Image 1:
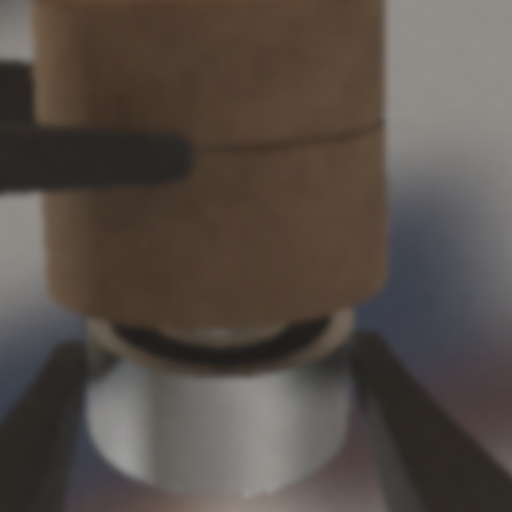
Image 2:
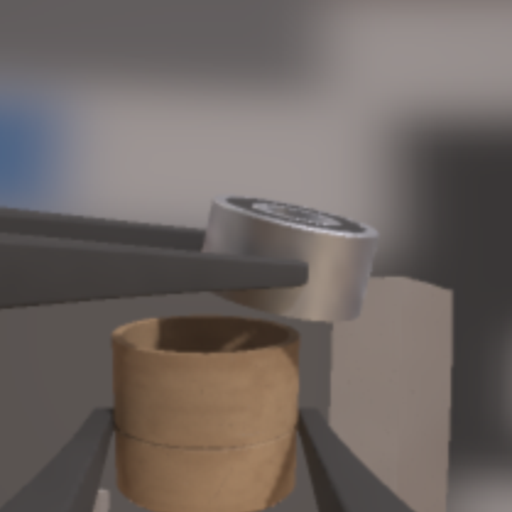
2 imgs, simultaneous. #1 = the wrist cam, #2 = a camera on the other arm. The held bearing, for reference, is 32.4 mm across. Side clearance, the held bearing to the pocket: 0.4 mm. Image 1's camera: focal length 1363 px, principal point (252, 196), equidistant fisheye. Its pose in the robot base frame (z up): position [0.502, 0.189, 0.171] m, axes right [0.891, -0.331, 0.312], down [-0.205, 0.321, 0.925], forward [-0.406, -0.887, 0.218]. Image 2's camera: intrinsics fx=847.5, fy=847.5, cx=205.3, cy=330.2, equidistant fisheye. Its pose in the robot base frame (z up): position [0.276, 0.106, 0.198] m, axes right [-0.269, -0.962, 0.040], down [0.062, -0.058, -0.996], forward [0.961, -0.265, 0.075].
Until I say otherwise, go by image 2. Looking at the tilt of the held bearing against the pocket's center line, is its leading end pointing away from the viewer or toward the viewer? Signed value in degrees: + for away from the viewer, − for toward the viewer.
+3

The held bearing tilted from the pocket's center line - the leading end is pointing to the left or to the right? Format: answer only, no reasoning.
left

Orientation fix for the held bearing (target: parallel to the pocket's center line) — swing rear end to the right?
no

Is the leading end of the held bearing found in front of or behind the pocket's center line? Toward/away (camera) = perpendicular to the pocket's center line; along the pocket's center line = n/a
in front

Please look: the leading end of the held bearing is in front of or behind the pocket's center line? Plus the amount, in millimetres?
1.0 mm in front
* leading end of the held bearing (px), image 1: (219, 309)
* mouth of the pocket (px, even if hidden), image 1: (216, 277)
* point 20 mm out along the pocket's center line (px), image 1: (222, 447)
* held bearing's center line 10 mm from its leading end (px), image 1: (218, 379)
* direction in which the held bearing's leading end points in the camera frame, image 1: [0.02, -0.92, -0.40]
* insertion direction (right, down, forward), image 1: [-0.03, -0.98, -0.22]
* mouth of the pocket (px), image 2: (205, 333)
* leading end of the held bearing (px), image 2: (279, 294)
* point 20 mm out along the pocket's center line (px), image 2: (205, 232)
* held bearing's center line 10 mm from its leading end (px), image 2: (289, 245)
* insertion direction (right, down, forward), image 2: [0.00, 0.98, 0.21]
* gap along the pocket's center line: 8.0 mm
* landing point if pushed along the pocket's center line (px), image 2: (278, 335)
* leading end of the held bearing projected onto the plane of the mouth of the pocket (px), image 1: (217, 244)

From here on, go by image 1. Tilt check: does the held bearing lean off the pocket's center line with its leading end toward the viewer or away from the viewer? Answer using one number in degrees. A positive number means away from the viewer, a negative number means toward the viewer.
-11

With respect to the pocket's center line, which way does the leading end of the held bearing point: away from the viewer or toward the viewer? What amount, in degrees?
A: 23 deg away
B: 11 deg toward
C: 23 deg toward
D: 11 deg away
B
